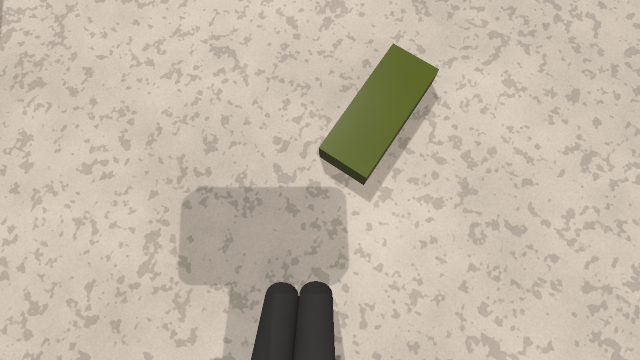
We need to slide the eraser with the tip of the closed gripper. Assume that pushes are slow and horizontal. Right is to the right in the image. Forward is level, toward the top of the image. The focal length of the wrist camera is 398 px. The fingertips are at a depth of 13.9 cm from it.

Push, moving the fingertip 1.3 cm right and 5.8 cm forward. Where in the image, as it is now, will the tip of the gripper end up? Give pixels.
[336, 150]

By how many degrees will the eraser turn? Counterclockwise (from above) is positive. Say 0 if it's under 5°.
-7
